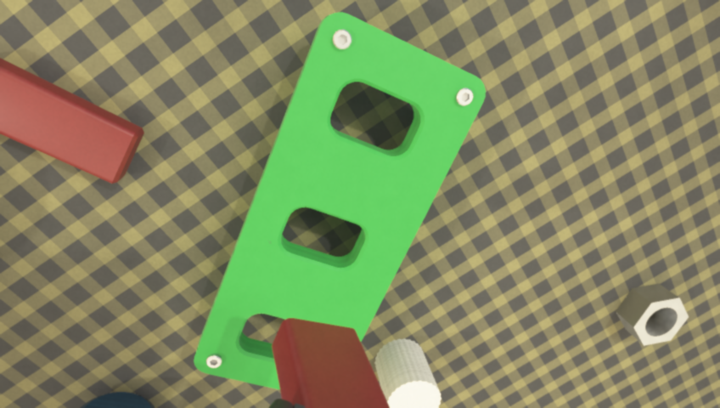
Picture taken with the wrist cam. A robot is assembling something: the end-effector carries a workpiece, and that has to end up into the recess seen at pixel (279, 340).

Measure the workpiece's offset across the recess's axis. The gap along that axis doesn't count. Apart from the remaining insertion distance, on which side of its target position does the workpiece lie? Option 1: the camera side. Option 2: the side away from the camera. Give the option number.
1
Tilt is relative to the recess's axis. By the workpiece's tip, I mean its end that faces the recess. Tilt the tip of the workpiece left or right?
Right
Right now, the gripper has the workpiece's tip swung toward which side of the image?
Left
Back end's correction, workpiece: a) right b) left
b
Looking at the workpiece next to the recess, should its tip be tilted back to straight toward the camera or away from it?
Its tip should be tilted back away from the camera.
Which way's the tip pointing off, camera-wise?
Toward the camera.
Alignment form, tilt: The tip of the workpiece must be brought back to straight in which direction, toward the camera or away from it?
The tip must be brought back 3° away from the camera.
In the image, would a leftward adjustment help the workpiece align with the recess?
Yes
